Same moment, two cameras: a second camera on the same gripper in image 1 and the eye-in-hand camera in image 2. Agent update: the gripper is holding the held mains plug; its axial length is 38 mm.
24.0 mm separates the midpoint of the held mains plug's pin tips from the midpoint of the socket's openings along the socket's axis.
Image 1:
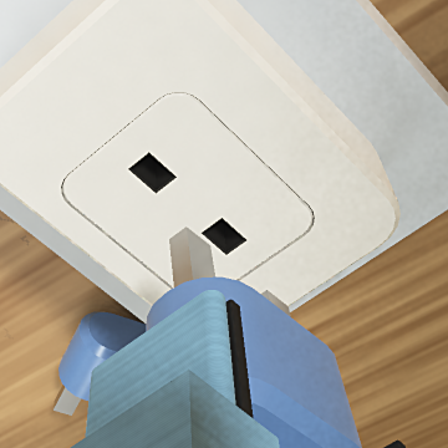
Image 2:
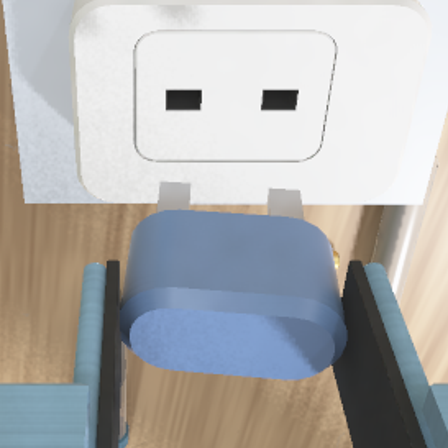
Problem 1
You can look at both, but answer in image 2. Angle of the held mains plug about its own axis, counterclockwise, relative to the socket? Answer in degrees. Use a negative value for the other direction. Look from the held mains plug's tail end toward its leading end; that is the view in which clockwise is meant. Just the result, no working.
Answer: 0

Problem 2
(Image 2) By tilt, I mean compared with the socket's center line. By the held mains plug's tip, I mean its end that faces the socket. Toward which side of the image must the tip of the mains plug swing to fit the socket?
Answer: Left

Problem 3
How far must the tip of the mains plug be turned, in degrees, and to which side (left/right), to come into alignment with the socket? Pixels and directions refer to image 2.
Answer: 5 degrees, left

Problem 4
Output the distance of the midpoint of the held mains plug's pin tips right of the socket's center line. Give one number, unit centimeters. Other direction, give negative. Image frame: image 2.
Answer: -0.4

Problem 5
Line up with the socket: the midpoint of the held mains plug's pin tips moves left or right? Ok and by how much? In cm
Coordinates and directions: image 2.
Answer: 0.4 cm right

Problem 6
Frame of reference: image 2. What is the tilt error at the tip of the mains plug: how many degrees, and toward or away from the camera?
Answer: 2° away from the camera

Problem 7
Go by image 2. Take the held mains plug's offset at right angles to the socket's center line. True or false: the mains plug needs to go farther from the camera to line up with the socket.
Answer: False
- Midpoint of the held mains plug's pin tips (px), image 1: [230, 272]
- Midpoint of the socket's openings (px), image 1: [189, 205]
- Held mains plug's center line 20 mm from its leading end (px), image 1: [246, 361]
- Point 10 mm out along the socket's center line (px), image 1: [190, 235]
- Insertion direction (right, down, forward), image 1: [0.00, -0.51, 0.86]
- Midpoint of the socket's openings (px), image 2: [231, 100]
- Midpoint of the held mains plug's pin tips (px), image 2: [229, 191]
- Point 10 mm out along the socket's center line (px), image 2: [236, 125]
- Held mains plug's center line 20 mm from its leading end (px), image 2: [229, 263]
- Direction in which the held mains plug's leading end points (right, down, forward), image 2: [0.10, -0.50, 0.86]
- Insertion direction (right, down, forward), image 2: [0.00, -0.51, 0.86]
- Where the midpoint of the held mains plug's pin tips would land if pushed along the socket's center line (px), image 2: [218, 123]
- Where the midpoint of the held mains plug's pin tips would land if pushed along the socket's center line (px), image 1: [222, 195]

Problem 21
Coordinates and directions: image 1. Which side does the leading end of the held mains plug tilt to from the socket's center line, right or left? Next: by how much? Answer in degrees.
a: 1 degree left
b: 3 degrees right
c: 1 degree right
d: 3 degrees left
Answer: d

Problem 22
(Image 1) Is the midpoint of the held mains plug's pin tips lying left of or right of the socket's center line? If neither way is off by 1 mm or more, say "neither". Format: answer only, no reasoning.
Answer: Right

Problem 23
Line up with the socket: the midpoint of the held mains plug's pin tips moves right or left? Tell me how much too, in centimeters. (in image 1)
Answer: 0.7 cm left

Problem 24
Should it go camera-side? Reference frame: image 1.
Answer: No.

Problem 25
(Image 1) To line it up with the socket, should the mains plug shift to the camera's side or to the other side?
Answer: the other side
